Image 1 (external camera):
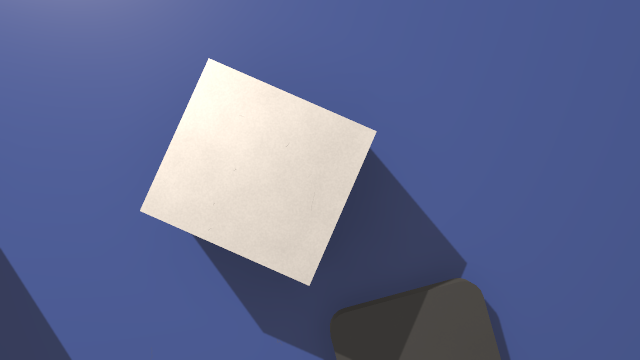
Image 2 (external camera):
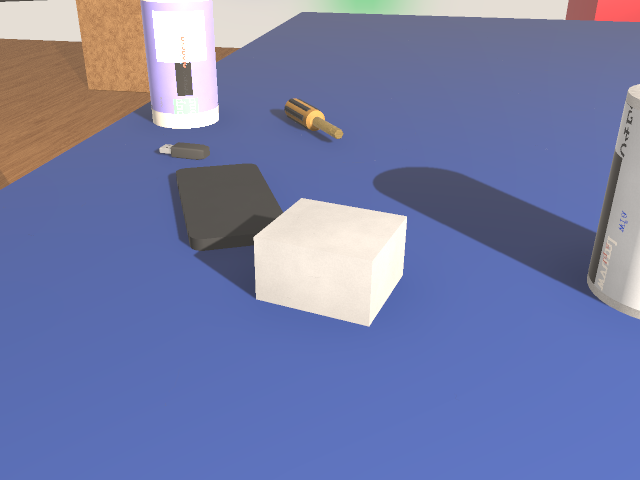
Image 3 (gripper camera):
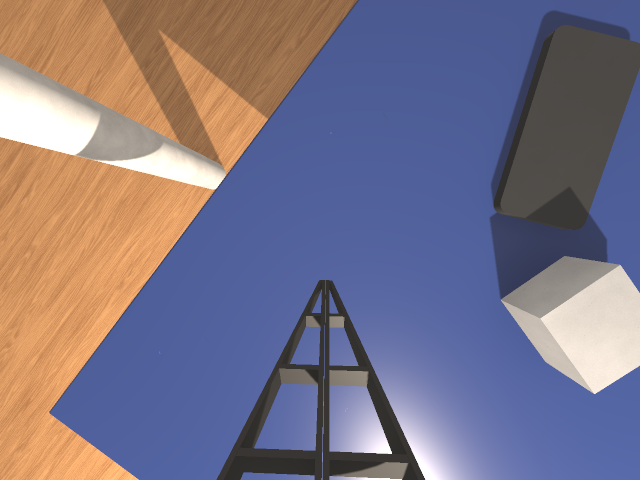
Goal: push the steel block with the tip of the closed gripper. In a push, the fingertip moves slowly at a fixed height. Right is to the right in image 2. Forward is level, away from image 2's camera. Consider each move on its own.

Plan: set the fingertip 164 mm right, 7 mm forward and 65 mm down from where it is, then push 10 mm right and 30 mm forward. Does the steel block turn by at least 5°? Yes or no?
No

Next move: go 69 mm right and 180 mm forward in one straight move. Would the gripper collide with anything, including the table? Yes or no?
No

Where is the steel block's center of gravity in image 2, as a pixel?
(332, 257)

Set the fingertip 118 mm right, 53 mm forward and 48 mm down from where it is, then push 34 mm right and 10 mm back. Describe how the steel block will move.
It slides, and turns counterclockwise by about 15° (seen from above).

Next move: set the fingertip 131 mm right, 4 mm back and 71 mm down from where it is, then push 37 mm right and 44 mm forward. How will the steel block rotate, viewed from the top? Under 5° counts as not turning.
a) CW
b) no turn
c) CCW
b

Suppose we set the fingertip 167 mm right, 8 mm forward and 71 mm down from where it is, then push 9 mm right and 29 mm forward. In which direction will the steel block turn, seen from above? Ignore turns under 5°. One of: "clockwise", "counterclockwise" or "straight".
straight

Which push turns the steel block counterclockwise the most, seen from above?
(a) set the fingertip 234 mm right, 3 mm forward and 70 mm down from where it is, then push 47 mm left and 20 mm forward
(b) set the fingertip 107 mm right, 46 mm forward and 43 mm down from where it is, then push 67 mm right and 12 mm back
(b)
